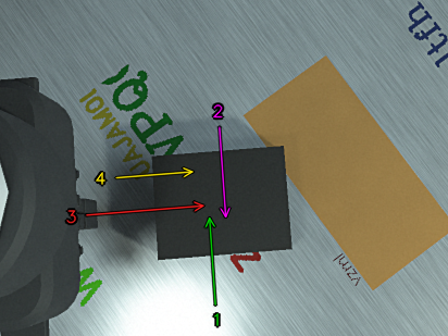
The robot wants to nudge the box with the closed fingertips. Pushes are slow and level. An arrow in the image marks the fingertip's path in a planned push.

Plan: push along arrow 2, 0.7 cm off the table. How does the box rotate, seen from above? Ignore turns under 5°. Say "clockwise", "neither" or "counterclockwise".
neither
